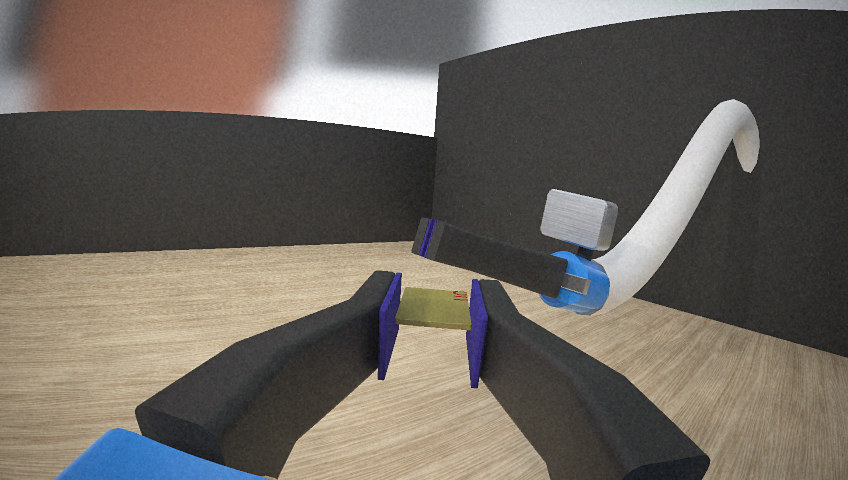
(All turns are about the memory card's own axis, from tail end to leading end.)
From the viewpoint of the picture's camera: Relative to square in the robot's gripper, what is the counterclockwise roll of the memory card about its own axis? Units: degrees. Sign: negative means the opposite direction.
0.0
